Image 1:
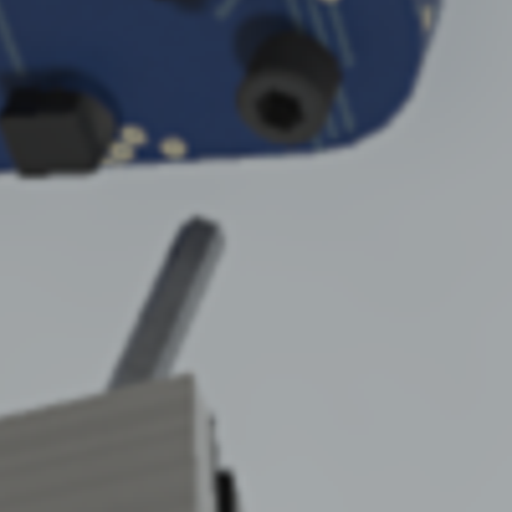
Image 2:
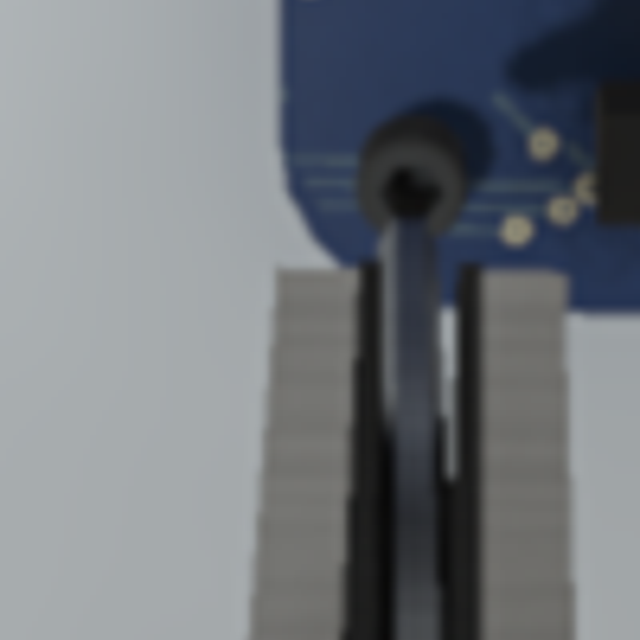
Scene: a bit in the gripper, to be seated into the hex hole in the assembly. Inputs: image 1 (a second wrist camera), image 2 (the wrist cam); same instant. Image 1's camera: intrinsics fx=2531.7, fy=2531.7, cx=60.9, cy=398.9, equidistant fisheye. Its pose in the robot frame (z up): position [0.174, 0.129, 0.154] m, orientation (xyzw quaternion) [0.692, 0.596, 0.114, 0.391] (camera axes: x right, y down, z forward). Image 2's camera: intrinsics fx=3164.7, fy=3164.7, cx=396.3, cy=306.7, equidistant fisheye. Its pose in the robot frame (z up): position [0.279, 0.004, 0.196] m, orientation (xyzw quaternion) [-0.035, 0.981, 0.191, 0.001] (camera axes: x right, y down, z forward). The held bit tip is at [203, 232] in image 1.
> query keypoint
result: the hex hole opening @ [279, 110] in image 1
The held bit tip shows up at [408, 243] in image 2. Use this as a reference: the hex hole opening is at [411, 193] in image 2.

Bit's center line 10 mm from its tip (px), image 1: [162, 326]
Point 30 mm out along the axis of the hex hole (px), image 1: [162, 391]
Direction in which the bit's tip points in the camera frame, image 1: [0.31, -0.66, 0.68]
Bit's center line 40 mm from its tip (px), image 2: [415, 561]
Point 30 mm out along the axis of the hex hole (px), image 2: [404, 388]
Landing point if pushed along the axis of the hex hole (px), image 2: [410, 163]
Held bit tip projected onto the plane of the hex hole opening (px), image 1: [254, 113]
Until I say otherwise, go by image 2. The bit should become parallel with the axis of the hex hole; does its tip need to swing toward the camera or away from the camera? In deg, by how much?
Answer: 0 deg
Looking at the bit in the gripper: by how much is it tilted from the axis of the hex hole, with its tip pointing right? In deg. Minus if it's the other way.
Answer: -1
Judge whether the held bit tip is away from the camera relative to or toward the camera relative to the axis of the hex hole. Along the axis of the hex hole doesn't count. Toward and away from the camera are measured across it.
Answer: Toward
